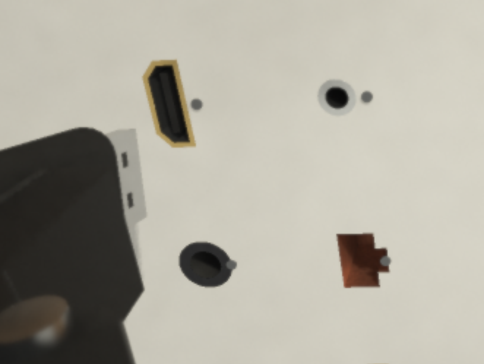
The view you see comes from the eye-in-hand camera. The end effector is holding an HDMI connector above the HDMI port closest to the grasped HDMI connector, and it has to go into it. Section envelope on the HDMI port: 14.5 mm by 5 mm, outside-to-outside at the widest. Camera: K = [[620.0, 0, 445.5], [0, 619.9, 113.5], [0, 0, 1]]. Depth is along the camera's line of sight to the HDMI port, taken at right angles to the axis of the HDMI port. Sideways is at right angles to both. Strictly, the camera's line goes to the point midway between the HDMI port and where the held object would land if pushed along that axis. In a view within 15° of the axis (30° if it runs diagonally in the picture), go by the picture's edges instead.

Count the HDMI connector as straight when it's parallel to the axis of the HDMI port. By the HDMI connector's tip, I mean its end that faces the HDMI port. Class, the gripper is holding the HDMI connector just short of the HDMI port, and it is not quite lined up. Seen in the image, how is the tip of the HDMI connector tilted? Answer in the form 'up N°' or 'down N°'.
down 9°

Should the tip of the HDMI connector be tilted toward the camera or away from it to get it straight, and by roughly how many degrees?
Toward the camera, 8°

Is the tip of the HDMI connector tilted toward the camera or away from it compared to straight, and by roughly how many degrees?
Away from the camera, 8°

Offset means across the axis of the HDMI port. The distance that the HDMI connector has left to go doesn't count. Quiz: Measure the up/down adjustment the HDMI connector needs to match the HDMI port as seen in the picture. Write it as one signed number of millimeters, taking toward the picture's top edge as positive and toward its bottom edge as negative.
+5 mm
